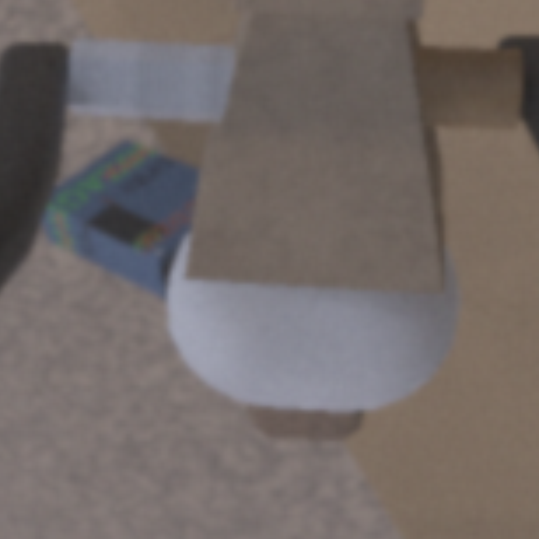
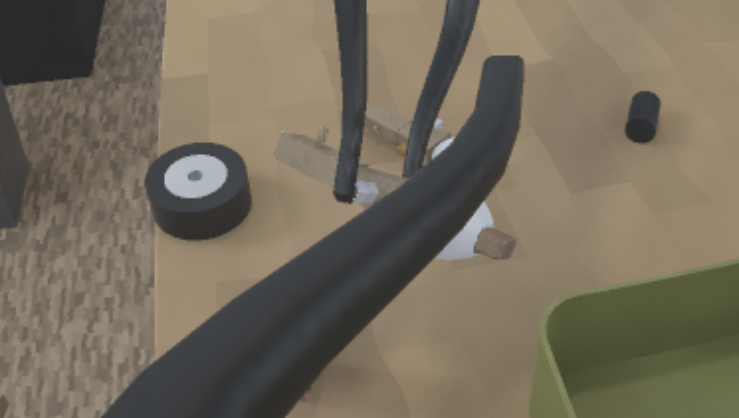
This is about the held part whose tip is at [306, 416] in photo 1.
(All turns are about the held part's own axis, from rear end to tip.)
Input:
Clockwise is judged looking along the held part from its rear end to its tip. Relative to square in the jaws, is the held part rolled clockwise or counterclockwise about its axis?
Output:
Clockwise

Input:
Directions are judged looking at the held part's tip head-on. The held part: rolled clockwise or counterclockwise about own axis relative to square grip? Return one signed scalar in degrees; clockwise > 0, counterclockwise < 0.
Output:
-7.7

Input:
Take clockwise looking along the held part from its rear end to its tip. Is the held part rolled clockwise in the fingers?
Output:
Yes
